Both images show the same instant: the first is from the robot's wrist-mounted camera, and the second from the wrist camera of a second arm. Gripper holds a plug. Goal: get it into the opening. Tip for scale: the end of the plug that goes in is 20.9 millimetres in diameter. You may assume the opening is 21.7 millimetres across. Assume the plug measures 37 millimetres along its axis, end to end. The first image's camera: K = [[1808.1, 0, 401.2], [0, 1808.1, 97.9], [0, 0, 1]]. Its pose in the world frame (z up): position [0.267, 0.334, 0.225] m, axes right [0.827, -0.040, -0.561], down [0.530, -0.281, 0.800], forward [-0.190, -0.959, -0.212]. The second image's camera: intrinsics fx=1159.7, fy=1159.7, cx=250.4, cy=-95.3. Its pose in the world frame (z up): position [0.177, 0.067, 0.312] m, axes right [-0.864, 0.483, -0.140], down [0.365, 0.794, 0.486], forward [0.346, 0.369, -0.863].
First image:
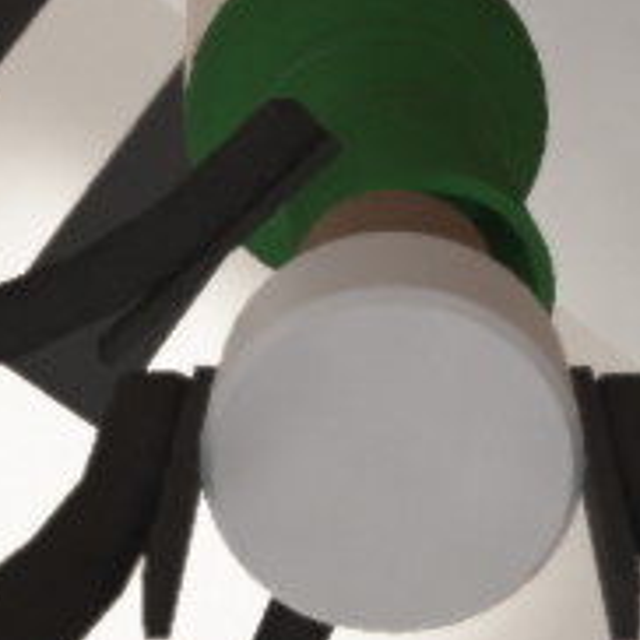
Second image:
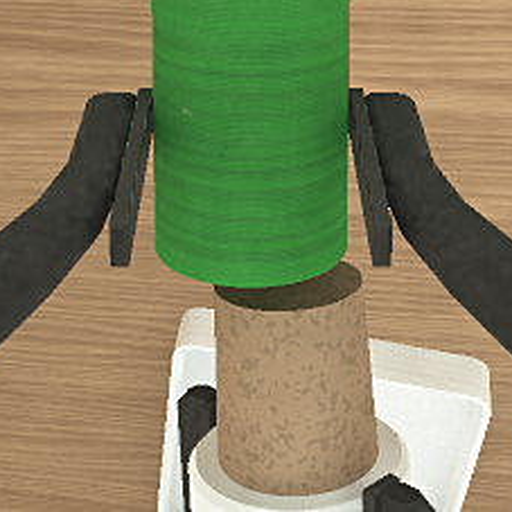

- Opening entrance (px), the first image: (428, 296)
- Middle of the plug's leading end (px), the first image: (393, 287)
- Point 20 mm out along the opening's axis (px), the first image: (457, 380)
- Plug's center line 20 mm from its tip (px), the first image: (392, 378)
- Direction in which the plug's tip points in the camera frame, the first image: [0.00, -0.28, 0.96]
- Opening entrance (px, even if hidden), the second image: (250, 241)
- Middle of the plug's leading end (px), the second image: (287, 280)
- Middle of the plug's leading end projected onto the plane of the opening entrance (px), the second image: (288, 245)
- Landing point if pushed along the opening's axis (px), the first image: (388, 269)
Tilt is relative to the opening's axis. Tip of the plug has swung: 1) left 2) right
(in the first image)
2
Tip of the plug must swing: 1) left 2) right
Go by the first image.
1
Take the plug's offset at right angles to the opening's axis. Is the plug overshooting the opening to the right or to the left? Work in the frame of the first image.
left
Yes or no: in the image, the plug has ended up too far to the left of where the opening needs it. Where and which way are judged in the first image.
Yes
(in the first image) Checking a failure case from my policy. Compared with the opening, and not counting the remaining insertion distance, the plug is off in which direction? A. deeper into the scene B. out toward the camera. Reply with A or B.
B
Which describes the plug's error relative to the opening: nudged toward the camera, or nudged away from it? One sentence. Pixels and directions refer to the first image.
It's nudged toward the camera.
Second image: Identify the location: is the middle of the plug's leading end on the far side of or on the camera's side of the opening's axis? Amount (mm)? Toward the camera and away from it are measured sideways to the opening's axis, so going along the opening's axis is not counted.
1 mm to the camera's side
